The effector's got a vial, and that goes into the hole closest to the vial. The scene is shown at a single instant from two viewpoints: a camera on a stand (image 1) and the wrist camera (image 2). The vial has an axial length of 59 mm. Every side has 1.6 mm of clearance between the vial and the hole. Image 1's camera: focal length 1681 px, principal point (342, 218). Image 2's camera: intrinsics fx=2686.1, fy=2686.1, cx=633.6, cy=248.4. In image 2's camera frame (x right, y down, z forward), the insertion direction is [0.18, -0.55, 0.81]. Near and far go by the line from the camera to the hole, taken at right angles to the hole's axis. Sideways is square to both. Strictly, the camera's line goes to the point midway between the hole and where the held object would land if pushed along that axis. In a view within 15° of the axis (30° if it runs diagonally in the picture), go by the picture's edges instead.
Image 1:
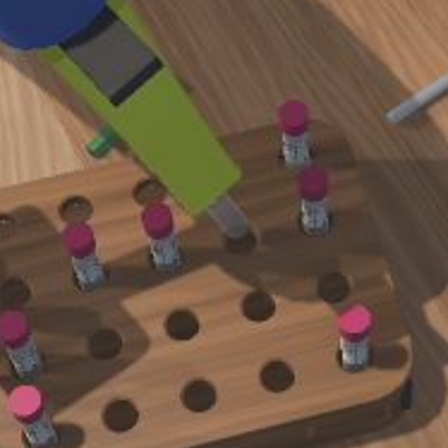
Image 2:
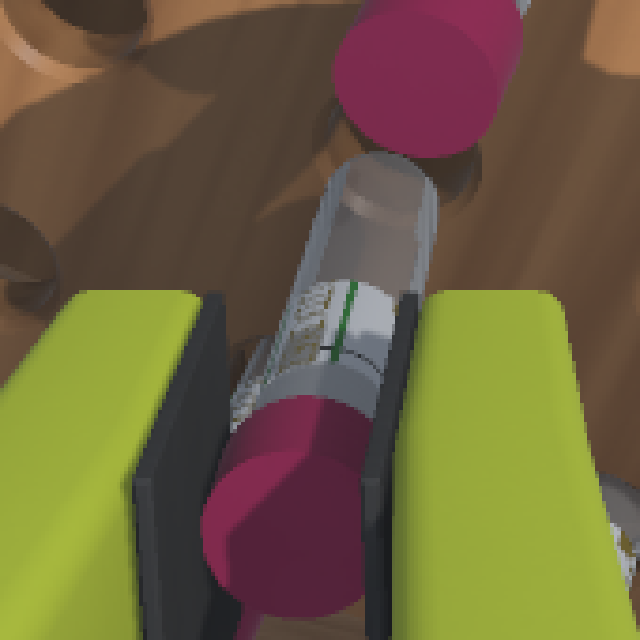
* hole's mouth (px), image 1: (241, 238)
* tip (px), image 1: (238, 227)
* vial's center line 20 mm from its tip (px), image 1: (218, 204)
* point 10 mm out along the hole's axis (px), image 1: (239, 226)
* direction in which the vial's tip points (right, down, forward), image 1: [0.31, 0.45, 0.84]
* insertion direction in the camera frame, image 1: [0.02, 0.47, 0.88]
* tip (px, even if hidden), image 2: (381, 204)
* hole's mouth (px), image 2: (396, 155)
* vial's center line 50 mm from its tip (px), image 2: (312, 469)
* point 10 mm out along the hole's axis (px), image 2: (365, 220)
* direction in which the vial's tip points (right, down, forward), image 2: [0.00, -0.35, 0.94]
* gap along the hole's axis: 7.8 mm
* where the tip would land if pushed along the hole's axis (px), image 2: (405, 153)
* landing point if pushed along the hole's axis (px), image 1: (239, 237)
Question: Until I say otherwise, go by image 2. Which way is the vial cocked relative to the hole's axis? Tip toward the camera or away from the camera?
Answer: away
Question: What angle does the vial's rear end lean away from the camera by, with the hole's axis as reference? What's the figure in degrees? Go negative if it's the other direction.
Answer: -17
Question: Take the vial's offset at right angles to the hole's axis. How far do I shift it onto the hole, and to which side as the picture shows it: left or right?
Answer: 0.6 mm to the left
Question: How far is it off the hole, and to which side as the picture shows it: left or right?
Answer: 0.6 mm to the right
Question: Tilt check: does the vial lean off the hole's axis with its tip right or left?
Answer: left
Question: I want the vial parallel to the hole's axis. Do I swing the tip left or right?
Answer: right
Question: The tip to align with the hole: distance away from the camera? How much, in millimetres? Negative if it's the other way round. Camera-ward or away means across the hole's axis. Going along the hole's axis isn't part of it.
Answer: 0.6
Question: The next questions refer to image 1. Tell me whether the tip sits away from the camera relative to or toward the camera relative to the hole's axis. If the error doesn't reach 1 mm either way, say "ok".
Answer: ok
